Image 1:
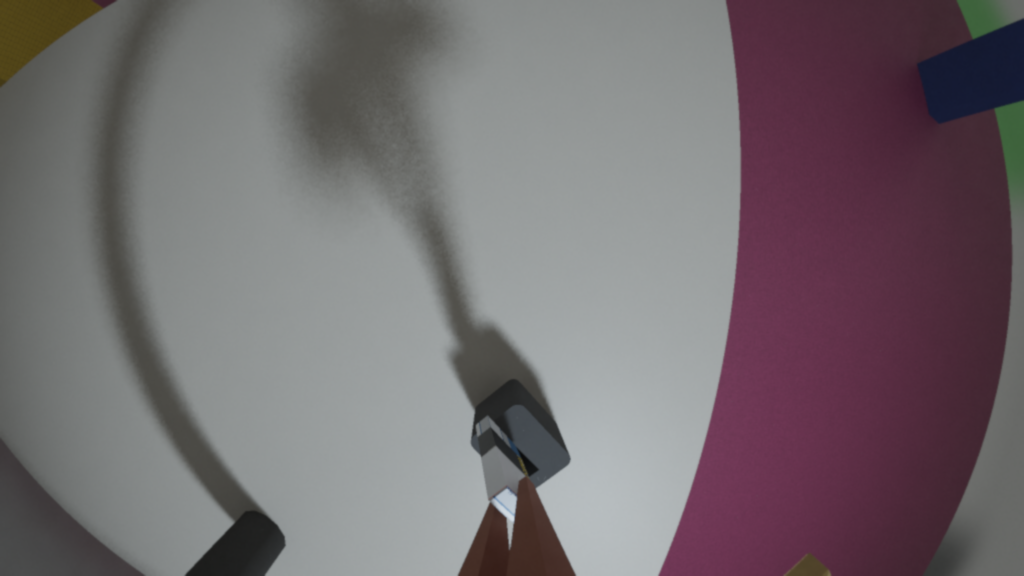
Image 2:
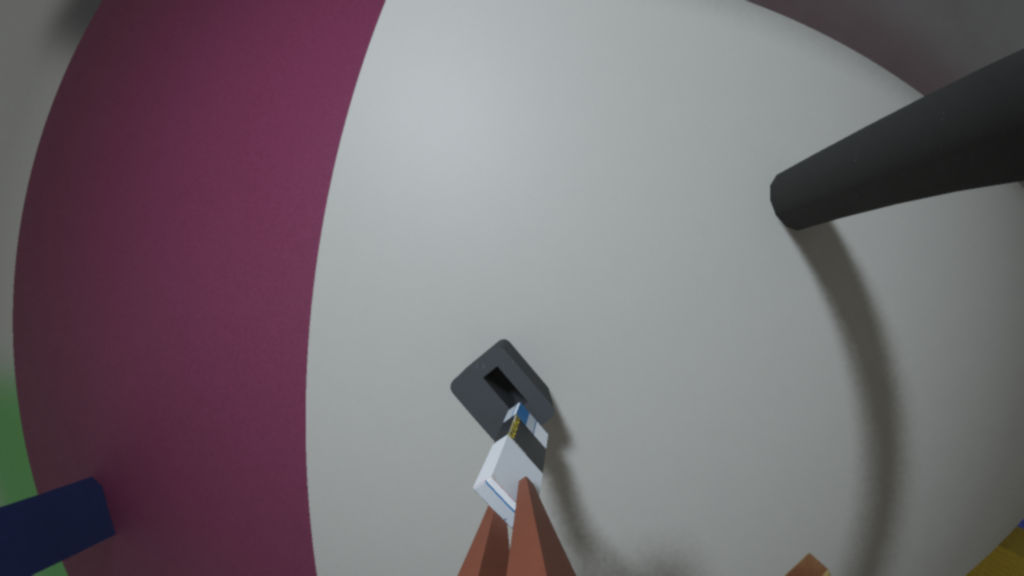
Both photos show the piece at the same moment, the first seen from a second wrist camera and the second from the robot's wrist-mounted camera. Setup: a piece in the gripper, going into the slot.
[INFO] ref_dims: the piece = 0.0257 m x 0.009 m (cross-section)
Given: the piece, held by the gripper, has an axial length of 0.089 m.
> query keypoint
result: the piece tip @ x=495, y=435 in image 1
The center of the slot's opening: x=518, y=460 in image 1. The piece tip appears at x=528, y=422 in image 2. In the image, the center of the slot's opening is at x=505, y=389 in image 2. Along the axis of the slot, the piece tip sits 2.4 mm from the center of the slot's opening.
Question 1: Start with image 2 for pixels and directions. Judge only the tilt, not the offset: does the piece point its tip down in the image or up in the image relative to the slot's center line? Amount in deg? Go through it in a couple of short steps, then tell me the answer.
Tip at x=528, y=422
50 mm back along its center line: x=517, y=461
If it were straight, that would be at x=527, y=454
The difference has a component of 7.5 px down in the image
At about 1.95 px/mm, that's 7.5 / 1.95 = 3.8 mm
Its tail end leans asin(3.8 / 50) = 4° that way, so its tip points up in the image
Answer: 4 degrees up
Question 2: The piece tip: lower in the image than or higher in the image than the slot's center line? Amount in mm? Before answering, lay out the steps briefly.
Tip at x=528, y=422, slot at x=505, y=389
Gap along the axis ≈ 2.4 mm
Pushed straight in, it lands at x=528, y=421
Its miss has a component of 31.2 px down in the image
Scale that way ≈ 1.63 px/mm
Offset = 31.2 / 1.63 = 19.1 mm
Answer: 19.1 mm lower
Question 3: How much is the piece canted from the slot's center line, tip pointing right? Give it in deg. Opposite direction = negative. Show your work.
Tip at x=528, y=422
50 mm back along its center line: x=517, y=461
If it were straight, that would be at x=527, y=454
The difference has a component of 10.5 px left
At about 2.19 px/mm, that's 10.5 / 2.19 = 4.8 mm
Its tail end leans asin(4.8 / 50) = 6° that way, so its tip points right
Answer: 6
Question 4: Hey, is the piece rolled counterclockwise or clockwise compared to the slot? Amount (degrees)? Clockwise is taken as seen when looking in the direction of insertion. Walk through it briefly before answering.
Across its tip, its midline runs from x=515, y=406 to x=541, y=437
Matched to the slot, that would run from x=514, y=406 to x=541, y=437
So it's rolled about 1° clockwise
Answer: 1 degree clockwise
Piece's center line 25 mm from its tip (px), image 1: x=500, y=451
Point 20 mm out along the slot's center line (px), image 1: x=520, y=477
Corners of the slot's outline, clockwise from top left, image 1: x=496, y=451, x=510, y=440, x=539, y=469, x=525, y=479
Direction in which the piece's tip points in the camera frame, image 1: [-0.14, 0.03, 0.99]
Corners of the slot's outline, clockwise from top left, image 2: x=482, y=377, x=497, y=365, x=528, y=401, x=513, y=413
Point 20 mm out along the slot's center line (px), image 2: x=503, y=397
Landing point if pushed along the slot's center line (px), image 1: x=495, y=433
